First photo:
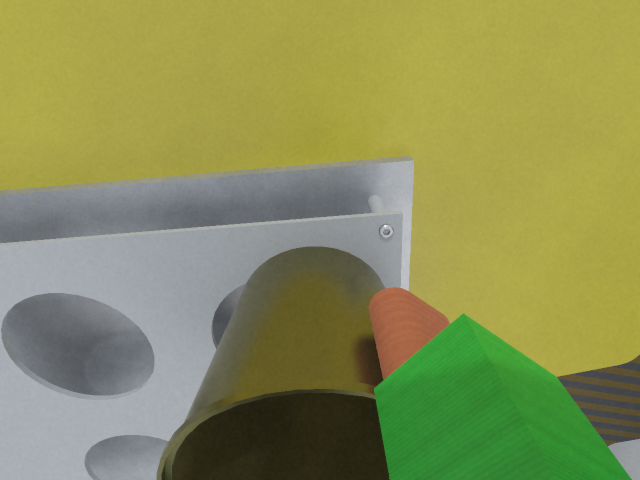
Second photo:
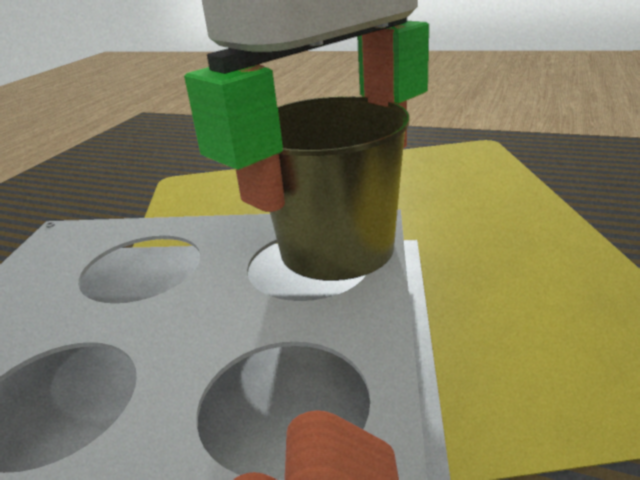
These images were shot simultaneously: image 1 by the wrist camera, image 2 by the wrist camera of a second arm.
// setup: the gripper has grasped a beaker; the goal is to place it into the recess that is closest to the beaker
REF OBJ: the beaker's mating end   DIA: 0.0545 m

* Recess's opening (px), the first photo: [285, 336]
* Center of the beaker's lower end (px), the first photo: [314, 309]
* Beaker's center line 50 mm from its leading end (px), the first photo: [315, 437]
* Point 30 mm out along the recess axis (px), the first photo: [279, 403]
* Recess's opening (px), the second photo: [308, 262]
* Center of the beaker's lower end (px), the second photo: [337, 247]
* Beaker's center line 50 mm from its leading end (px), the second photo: [329, 149]
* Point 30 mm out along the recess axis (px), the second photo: [302, 205]
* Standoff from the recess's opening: 0.2 mm
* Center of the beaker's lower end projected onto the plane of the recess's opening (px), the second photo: [337, 247]
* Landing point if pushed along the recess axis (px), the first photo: [314, 309]

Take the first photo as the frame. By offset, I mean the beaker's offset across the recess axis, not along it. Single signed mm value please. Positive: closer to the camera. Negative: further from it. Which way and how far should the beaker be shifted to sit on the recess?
-13.8

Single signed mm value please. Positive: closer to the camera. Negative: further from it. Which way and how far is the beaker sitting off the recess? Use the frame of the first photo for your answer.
13.8

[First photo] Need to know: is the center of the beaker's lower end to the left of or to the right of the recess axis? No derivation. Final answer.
Right
